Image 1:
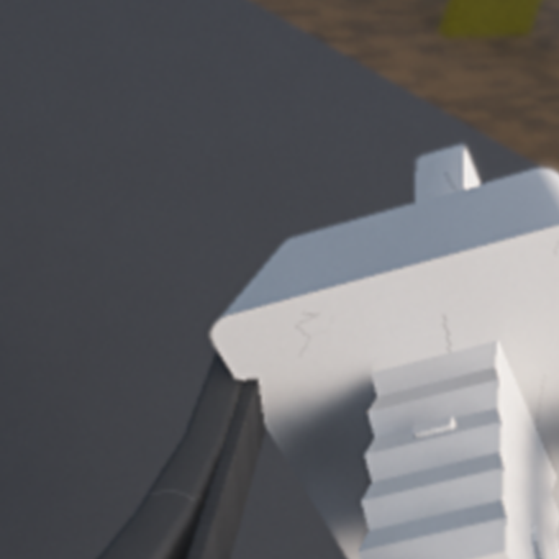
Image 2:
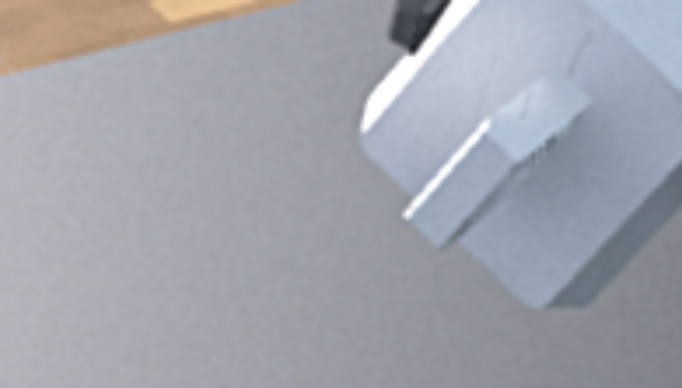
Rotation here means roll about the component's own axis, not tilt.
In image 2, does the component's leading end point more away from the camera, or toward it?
Toward

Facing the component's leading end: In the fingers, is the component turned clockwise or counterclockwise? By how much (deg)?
Clockwise, 19 deg

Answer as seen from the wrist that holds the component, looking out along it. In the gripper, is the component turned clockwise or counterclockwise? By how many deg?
Counterclockwise, 19 deg
